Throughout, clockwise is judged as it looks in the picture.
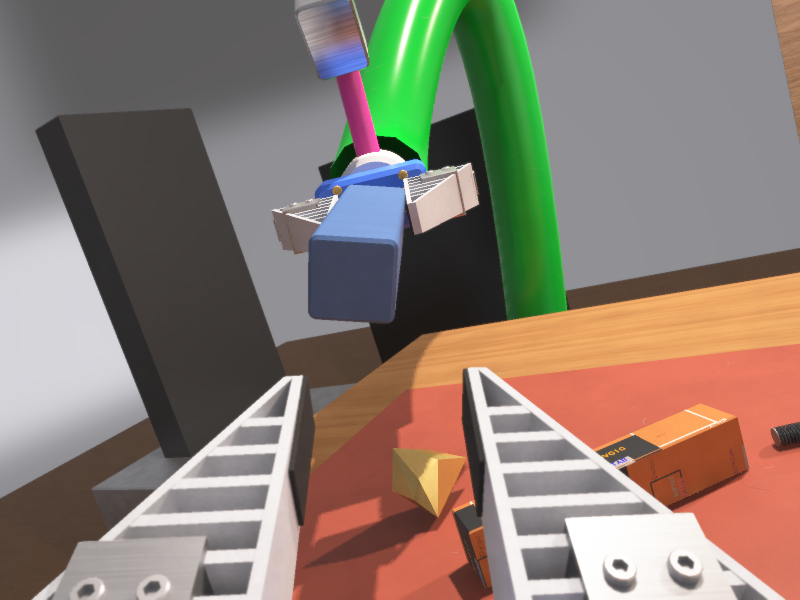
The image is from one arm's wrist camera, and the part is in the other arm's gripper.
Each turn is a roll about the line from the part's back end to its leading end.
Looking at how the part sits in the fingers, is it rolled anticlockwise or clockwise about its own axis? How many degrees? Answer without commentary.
16° clockwise
